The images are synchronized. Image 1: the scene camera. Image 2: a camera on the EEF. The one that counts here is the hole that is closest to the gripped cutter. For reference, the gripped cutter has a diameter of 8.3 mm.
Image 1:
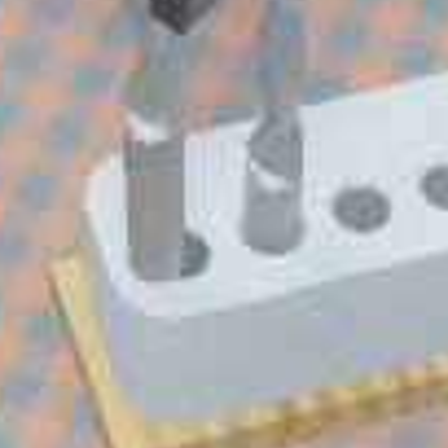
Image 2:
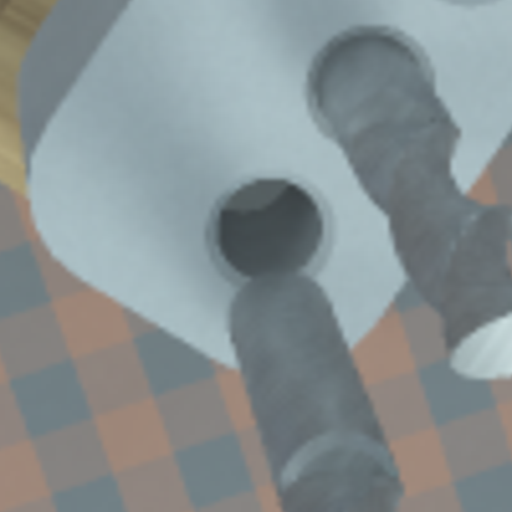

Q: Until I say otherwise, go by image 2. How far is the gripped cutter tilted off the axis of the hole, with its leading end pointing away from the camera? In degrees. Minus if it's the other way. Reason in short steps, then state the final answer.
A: Leading end at [278, 316]
30 mm back along its center line: [331, 464]
If it were straight, that would be at [330, 461]
The difference has a component of 2.9 px further from the camera
At about 13.58 px/mm, that's 2.9 / 13.58 = 0.2 mm
Its tail end leans asin(0.2 / 30) = 0° that way
Final answer: 0
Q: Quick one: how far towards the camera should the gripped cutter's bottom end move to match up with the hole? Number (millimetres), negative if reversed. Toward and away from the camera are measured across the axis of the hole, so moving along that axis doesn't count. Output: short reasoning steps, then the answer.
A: Image 2: leading end at [278, 316], hole at [271, 233]
Image 1: leading end at [157, 263], hole at [180, 250]
Let g be the gap along the axis, d the offset away from image 2's camera, and s the offset to the right in image 2
s ≈ -1.7 mm
In image 2 it looks 6.3 mm out along the axis: 0.32 g + 0.95 d + 0.01 s = 6.3
In image 1 it looks -1.8 mm out along the axis: 0.58 g - 0.77 d - 0.28 s = -1.8
Solving: g = 3.4 mm, d = 5.5 mm
Final answer: 5.5
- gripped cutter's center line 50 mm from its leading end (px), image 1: [150, 43]
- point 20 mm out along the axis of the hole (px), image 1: [179, 168]
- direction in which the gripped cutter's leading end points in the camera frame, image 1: [-0.04, 0.50, 0.87]
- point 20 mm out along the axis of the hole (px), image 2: [302, 317]
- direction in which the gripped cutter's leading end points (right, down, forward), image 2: [-0.12, -0.25, 0.96]
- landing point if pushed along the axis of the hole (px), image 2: [273, 302]
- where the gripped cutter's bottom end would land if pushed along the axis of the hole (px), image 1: [157, 276]
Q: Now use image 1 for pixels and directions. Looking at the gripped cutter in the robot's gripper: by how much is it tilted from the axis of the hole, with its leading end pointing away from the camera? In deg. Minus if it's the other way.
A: 0
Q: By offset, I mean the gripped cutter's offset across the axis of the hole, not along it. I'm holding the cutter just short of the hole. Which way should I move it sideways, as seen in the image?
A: Right.
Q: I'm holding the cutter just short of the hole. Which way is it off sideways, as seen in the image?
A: Left.
